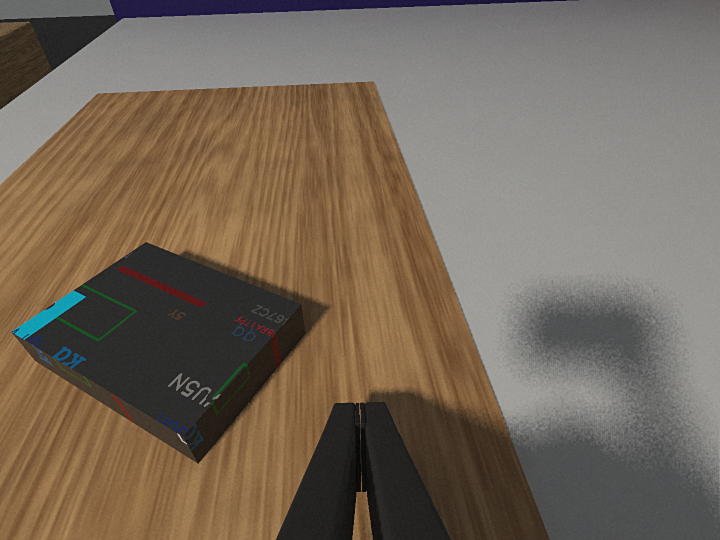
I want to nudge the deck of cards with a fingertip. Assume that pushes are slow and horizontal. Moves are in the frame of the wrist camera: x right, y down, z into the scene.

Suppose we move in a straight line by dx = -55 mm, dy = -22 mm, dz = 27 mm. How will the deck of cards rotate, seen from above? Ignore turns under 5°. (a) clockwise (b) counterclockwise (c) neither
c

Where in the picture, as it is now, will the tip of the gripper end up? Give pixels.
(218, 349)

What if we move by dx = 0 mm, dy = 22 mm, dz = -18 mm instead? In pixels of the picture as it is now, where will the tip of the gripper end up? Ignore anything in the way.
(360, 532)

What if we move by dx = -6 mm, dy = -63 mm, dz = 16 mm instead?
(343, 242)

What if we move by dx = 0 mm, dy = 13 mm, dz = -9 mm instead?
(360, 485)
